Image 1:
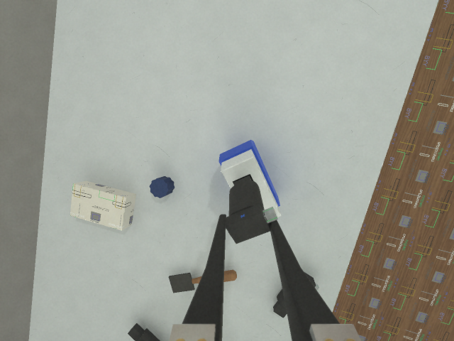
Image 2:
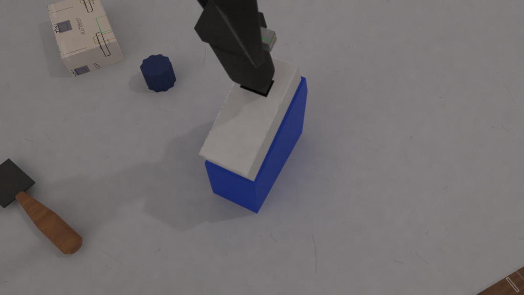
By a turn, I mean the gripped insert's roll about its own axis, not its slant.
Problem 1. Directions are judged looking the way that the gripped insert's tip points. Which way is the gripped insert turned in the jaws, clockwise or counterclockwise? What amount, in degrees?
26 degrees counterclockwise
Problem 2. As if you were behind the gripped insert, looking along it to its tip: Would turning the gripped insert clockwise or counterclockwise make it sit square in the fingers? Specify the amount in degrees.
26 degrees clockwise
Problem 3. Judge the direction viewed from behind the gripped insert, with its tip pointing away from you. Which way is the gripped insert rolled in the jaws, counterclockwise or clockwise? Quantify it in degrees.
26 degrees counterclockwise
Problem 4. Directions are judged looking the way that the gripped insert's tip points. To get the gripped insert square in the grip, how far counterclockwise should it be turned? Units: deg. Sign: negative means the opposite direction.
-26
